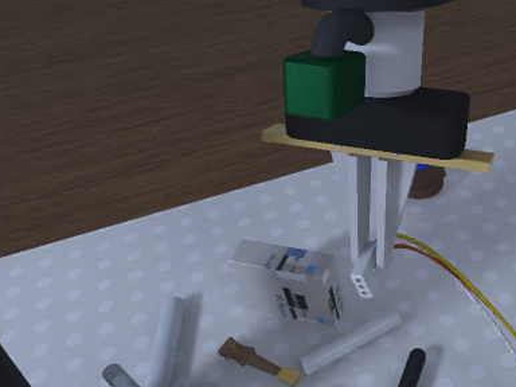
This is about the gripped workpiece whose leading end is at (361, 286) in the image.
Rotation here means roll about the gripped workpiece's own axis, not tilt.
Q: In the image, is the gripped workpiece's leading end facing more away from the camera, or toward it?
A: toward
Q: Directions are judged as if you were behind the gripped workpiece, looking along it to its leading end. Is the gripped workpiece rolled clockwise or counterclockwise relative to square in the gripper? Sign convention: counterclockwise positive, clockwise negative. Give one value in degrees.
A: -13
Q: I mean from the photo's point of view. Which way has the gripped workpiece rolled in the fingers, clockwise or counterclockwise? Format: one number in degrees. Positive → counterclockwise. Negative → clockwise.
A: +13
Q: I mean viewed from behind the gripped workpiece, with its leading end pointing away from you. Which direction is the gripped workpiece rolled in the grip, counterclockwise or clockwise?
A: clockwise
